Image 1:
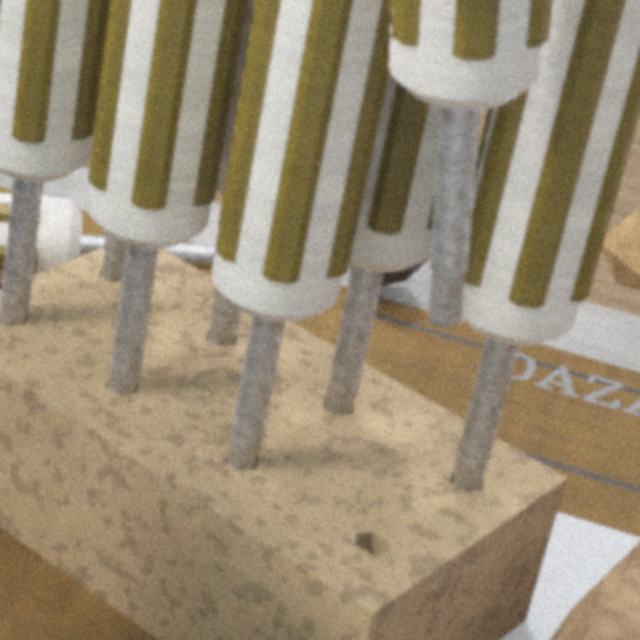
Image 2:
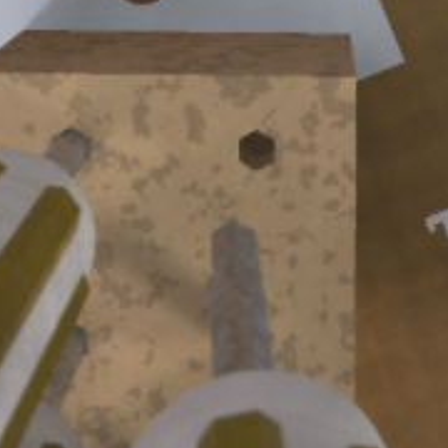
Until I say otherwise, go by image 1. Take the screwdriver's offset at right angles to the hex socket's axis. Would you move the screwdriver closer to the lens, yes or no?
No
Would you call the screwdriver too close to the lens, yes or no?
Yes
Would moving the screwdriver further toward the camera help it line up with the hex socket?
No
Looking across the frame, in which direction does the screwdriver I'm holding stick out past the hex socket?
To the right.
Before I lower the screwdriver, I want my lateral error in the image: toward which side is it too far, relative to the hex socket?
The right.
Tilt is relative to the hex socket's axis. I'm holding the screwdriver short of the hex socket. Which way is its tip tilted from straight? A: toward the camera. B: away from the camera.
B
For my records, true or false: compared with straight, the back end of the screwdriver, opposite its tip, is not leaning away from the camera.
True
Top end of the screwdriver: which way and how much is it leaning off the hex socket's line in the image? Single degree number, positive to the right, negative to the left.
-8°
